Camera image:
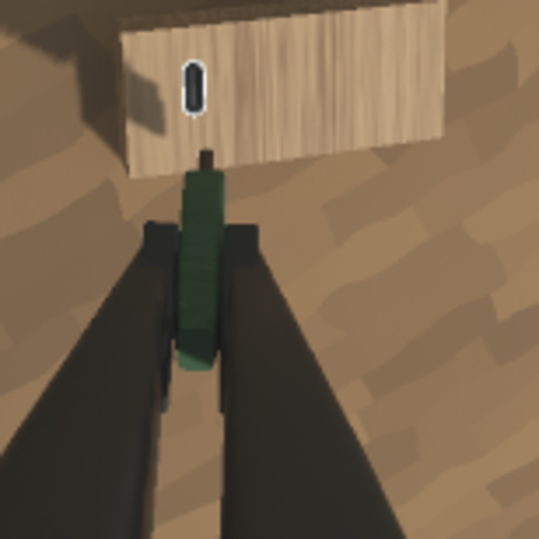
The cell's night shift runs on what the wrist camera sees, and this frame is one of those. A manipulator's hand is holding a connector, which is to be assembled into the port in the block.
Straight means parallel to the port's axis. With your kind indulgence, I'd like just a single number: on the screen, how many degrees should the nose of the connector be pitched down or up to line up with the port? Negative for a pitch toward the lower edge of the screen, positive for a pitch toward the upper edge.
-13.0°

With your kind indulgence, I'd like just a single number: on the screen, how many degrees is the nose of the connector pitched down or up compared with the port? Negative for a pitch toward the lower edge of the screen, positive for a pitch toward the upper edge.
+13.0°

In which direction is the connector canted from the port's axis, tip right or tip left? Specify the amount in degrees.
Right, 15.3°

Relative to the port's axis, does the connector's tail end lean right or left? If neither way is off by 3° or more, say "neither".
Left

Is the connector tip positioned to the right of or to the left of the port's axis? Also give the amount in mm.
Right, 0.1 mm

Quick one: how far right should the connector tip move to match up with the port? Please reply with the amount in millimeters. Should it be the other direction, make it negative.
-0.1

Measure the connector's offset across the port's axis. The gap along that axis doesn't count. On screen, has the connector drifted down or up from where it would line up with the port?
Down

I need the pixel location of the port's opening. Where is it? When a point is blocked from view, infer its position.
[194, 88]

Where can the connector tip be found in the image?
[206, 167]

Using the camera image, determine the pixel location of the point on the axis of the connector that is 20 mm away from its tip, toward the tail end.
[202, 246]

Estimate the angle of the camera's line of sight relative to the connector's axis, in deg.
36.2°

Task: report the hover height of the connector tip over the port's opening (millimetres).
8.2 mm

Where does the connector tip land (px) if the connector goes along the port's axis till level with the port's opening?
[195, 149]

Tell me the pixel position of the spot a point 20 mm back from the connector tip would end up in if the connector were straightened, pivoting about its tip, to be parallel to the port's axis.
[238, 218]

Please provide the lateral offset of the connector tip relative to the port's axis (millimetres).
10.9 mm
